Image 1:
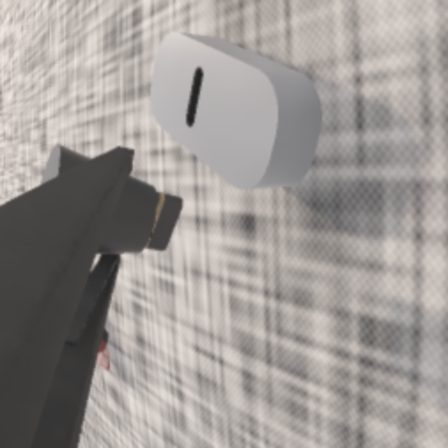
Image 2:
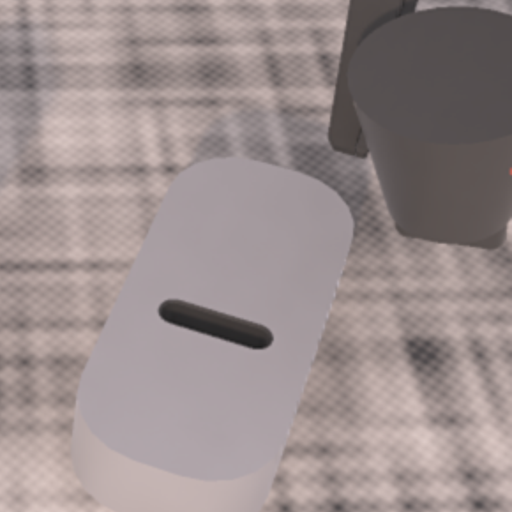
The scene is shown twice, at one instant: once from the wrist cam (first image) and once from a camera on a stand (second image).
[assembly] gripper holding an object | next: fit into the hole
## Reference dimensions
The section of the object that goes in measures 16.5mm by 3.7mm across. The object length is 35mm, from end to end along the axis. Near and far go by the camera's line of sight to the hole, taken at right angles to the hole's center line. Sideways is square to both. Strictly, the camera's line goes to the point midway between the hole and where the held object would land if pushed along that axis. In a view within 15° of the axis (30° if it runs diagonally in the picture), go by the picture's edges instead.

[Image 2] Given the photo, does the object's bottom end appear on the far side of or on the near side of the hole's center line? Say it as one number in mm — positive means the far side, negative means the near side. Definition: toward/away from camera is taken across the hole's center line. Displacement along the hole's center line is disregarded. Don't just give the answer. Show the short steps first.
Image 2: tip at [449, 234], hole at [215, 324]
Image 1: tip at [172, 224], hole at [194, 97]
Let g be the gap along the axis, d the offset away from image 2's camera, and s the offset to the right in image 2
s ≈ 29.9 mm
In image 2 it looks 20.8 mm out along the axis: 0.68 g + 0.73 d - 0.07 s = 20.8
In image 1 it looks 4.5 mm out along the axis: 0.87 g - 0.49 d + 0.12 s = 4.5
Solving: g = 12.3 mm, d = 19.9 mm
=> 19.9

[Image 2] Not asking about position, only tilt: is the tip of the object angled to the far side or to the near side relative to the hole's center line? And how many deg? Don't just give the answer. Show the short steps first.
If it were straight, the object would be seen about 48° from end-on
It's seen about 38° from end-on
Its back end leans 48 - 38 = 10° to the near side, so its tip points to the far side
=> Far side, 10°

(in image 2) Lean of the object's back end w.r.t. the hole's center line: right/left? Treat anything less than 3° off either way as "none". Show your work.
Tip at [449, 234]
30 mm back along its center line: [453, 100]
If it were straight, that would be at [506, 80]
The difference has a component of 46.6 px left
At about 7.57 px/mm, that's 46.6 / 7.57 = 6.2 mm
Its back end leans asin(6.2 / 30) = 12° that way, so its tip points right
=> Left

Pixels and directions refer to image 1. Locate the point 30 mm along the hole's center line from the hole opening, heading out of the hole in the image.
[96, 94]

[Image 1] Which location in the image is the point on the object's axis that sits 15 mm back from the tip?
[120, 214]

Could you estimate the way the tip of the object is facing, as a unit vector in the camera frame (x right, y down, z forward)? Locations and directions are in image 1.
[0.81, 0.21, 0.54]

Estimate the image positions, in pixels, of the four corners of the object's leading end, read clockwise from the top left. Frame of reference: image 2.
[401, 218], [504, 233], [499, 251], [395, 235]

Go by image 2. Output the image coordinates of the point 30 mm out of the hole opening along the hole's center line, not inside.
[245, 182]

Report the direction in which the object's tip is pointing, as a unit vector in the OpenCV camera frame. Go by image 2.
[0.24, 0.57, 0.79]

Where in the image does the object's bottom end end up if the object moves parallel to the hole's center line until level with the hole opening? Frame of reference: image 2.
[429, 288]

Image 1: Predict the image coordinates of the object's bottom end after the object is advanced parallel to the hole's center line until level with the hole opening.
[210, 220]
